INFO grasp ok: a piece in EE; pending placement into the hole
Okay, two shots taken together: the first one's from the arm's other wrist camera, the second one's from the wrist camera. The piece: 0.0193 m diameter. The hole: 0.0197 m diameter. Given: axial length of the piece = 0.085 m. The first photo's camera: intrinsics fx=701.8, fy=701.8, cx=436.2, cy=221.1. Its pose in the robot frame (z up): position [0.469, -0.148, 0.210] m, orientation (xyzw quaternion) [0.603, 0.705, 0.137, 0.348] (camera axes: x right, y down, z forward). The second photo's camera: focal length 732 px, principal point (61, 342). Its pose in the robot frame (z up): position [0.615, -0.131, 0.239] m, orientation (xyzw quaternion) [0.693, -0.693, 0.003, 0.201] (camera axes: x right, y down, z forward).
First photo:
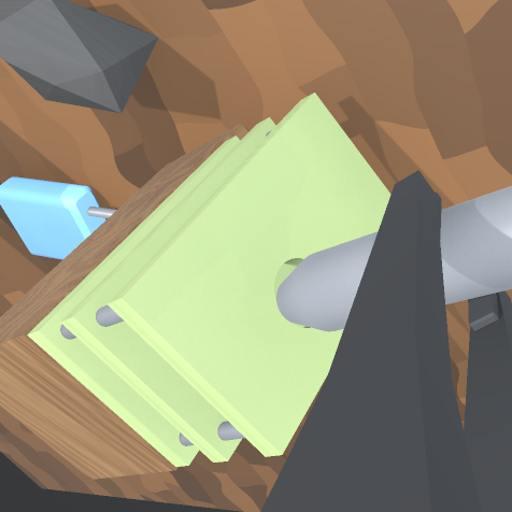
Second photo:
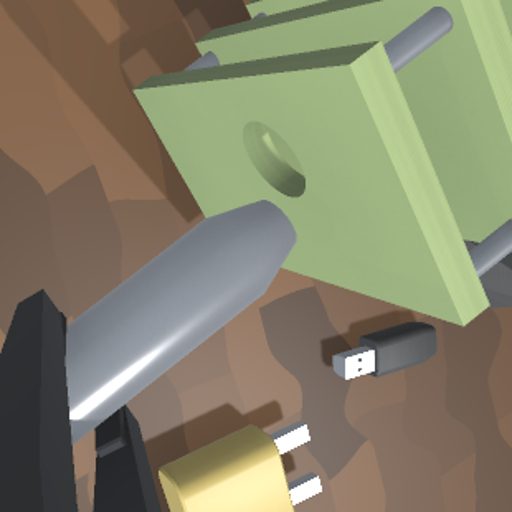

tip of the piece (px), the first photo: (294, 300)
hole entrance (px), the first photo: (302, 292)
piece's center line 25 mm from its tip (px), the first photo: (365, 280)
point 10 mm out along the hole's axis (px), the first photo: (327, 285)
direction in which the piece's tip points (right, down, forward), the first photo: [-0.77, 0.25, 0.59]
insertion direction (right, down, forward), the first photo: [-0.77, 0.26, 0.57]
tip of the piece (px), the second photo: (276, 222)
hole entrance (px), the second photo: (273, 160)
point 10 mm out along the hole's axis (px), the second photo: (237, 187)
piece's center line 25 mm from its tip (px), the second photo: (181, 297)
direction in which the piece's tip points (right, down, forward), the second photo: [0.79, -0.61, 0.08]
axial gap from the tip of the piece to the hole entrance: 11.6 mm
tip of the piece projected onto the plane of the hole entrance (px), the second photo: (320, 188)
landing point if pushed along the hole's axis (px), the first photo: (265, 309)
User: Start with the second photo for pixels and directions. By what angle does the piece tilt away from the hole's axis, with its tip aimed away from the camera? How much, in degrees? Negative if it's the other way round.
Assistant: 0.9
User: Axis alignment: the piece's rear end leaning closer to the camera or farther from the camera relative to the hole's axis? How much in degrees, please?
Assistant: 0.9° closer
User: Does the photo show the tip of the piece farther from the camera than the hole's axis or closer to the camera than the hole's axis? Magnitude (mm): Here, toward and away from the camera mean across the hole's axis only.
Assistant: 9.2 mm closer
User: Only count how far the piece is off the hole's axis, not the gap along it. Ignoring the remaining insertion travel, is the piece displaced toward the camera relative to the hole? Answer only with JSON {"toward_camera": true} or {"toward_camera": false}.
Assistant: {"toward_camera": true}
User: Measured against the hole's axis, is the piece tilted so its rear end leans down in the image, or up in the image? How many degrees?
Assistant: 0.4° down
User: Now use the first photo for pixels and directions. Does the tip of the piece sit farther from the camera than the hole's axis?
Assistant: no
